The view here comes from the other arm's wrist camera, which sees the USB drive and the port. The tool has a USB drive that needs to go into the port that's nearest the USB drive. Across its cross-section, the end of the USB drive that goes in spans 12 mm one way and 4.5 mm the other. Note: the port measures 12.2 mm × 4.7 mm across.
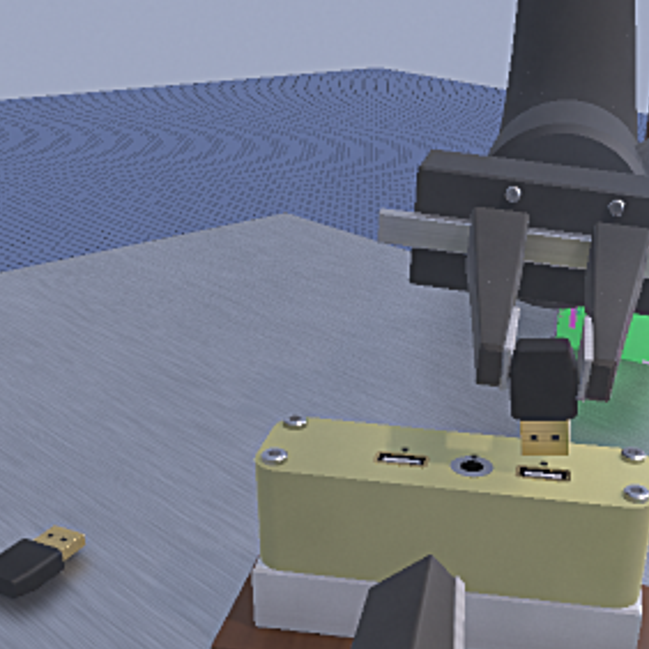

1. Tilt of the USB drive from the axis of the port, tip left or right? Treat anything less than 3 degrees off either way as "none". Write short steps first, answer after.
Tip at [545, 451]
30 mm back along its center line: [542, 348]
If it were straight, that would be at [557, 341]
The difference has a component of 14.0 px left
At about 4.2 px/mm, that's 14.0 / 4.2 = 3.3 mm
Its tail end leans asin(3.3 / 30) = 6° that way, so its tip points right
So: Right

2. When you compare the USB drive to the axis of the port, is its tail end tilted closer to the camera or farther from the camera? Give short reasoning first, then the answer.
Tip at [545, 451]
30 mm back along its center line: [542, 348]
If it were straight, that would be at [557, 341]
The difference has a component of 6.4 px closer to the camera
At about 1.54 px/mm, that's 6.4 / 1.54 = 4.2 mm
Its tail end leans asin(4.2 / 30) = 8° that way, so its tip points farther from the camera
So: Closer

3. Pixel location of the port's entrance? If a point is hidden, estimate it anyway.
[543, 473]

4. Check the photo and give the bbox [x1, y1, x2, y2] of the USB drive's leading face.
[521, 446, 569, 456]

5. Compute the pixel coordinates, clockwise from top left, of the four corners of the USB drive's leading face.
[522, 446], [569, 446], [568, 456], [521, 456]

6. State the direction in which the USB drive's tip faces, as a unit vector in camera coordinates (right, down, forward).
[0.08, 0.80, 0.60]

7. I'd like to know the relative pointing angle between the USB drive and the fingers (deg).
98 degrees

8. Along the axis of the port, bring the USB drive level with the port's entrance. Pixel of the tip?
[543, 473]
